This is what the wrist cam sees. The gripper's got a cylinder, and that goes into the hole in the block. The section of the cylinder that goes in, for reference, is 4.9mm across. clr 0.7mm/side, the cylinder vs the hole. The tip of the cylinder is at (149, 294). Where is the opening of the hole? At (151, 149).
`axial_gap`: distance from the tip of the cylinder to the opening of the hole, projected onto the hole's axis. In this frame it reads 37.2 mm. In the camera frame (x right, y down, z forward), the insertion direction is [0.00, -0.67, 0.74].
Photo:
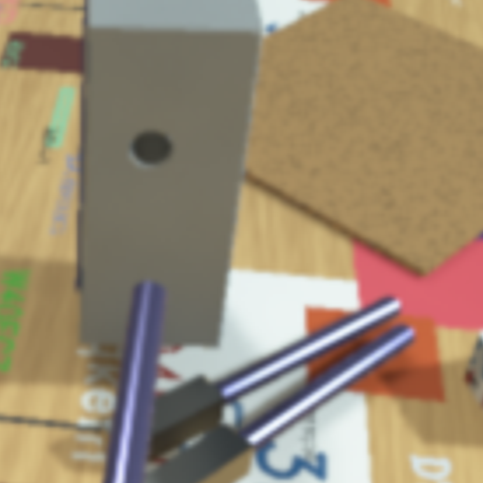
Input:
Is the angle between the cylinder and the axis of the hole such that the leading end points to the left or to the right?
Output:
right
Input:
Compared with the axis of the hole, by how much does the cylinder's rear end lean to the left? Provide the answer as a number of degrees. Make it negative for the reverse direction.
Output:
8
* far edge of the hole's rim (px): (152, 166)
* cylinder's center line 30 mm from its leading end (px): (124, 470)
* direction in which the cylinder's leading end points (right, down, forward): [0.13, -0.70, 0.70]
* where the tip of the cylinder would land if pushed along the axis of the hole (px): (141, 140)
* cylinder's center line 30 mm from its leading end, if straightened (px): (159, 463)
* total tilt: 8°
